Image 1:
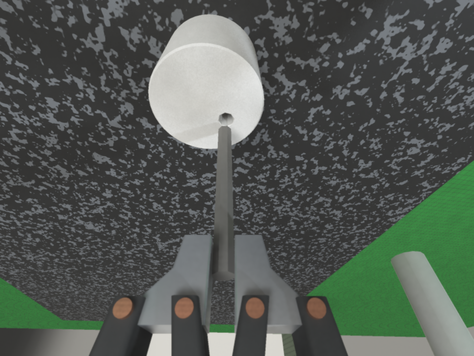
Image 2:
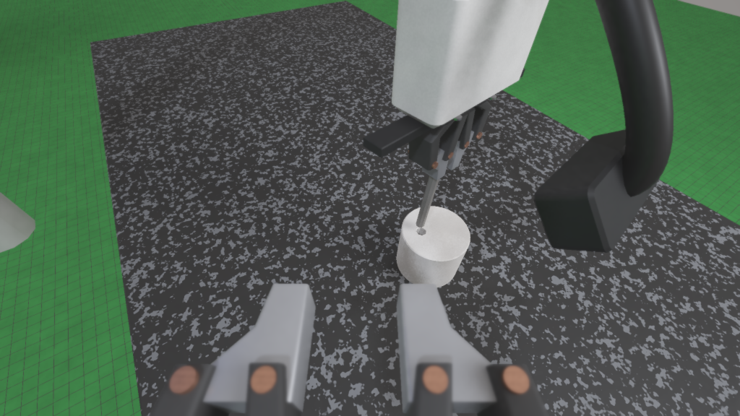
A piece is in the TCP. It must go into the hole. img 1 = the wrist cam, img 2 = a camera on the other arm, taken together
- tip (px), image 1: [224, 131]
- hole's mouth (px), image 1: [226, 119]
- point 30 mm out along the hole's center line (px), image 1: [225, 155]
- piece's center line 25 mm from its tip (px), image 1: [224, 159]
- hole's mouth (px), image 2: [421, 231]
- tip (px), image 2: [420, 224]
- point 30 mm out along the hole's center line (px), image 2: [426, 209]
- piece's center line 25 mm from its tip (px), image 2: [425, 206]
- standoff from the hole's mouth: 6.2 mm
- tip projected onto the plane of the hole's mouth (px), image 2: [418, 228]
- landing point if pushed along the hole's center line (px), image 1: [225, 124]
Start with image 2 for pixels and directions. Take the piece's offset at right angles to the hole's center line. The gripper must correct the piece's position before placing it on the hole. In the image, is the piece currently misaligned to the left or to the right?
To the left
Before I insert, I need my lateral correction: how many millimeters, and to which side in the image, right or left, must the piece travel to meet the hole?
2.5 mm, right
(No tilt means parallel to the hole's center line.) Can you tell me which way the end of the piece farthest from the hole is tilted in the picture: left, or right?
Right
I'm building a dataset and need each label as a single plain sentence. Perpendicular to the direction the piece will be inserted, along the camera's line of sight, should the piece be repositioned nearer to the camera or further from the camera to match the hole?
It should be repositioned nearer to the camera.
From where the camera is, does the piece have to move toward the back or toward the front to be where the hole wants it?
front
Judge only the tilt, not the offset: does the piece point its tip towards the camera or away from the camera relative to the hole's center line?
away
